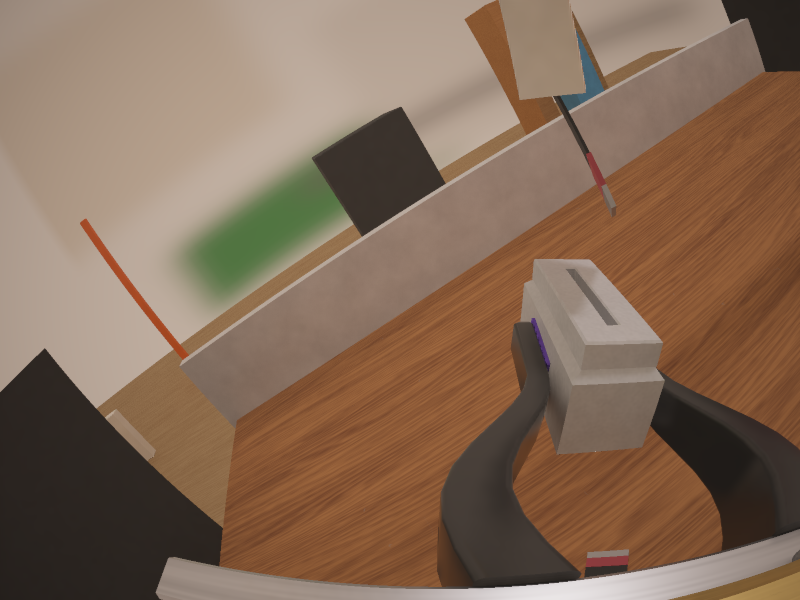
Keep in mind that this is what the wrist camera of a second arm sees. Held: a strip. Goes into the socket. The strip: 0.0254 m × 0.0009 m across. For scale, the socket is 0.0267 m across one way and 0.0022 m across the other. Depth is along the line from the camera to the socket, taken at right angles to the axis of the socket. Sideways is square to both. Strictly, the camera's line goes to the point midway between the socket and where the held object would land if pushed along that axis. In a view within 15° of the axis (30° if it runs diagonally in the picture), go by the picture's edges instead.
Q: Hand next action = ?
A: Tilt the strip's rear end 31.1° right and 17.0° toward the camera, pivoting on its tip. Turn it 19.9° counterclockwise, as seen from its rear end. Shift the strip 2.7 mm left and 4.4 mm toward the camera. Then push it straight in.
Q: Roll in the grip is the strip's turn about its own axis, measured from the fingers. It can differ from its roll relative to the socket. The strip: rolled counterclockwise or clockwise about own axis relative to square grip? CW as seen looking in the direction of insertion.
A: counterclockwise
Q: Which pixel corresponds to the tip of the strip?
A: [613, 212]
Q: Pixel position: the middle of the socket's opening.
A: [589, 292]
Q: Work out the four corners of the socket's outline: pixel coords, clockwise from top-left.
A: [565, 267], [575, 267], [619, 324], [607, 324]
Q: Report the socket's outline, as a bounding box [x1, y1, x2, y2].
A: [565, 267, 619, 324]
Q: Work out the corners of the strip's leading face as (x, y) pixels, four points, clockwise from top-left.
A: [611, 208], [616, 206], [615, 215], [611, 217]
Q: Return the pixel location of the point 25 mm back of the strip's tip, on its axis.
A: [558, 100]
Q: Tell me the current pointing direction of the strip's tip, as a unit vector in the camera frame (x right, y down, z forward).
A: [0.37, 0.93, -0.07]
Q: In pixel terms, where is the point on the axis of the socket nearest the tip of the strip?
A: [599, 215]
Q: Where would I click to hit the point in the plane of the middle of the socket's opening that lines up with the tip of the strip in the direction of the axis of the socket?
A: [603, 286]
